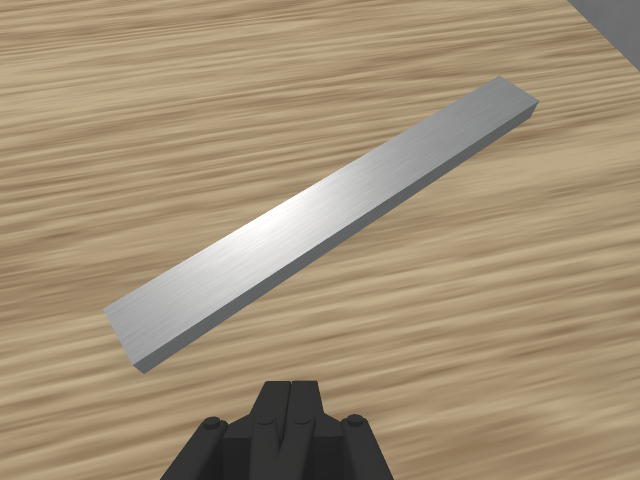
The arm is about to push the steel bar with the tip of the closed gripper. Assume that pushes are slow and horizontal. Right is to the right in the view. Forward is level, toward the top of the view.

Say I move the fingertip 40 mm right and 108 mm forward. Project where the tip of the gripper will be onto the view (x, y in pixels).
(379, 183)

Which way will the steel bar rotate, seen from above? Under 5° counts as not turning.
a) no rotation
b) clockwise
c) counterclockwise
a
